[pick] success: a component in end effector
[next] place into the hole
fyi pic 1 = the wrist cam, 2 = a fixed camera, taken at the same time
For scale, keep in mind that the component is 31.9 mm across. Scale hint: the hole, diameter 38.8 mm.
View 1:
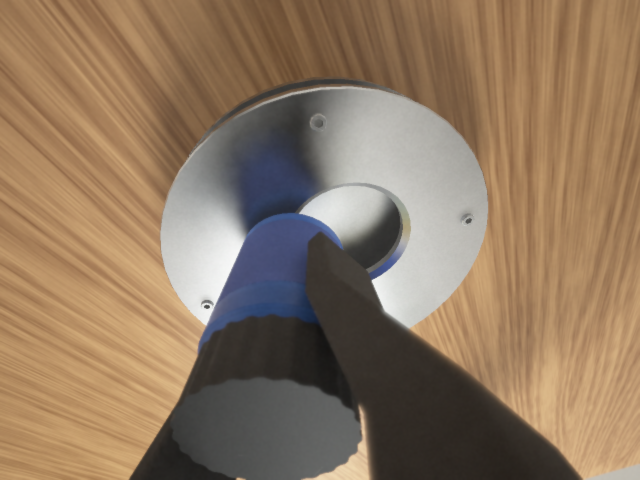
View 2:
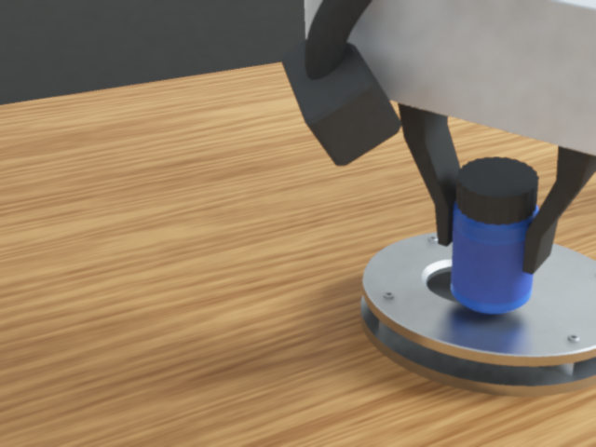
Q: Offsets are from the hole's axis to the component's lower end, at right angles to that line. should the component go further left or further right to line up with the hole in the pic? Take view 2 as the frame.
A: further left

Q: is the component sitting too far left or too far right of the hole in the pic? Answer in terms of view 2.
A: too far right

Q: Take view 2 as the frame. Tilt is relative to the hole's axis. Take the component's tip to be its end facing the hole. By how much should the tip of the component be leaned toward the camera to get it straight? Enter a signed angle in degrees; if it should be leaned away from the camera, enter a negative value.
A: 9°

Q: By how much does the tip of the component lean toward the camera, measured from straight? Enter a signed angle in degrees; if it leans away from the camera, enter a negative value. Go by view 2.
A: -9°

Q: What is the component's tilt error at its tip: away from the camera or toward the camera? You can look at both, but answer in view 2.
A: The tip is off by 9° away from the camera.

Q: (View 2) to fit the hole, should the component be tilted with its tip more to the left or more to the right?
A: left

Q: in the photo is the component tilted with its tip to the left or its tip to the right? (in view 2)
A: right

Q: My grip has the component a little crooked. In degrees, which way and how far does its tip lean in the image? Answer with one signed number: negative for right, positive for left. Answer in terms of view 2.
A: -3°

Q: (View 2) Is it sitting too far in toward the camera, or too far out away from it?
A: Too far in toward the camera
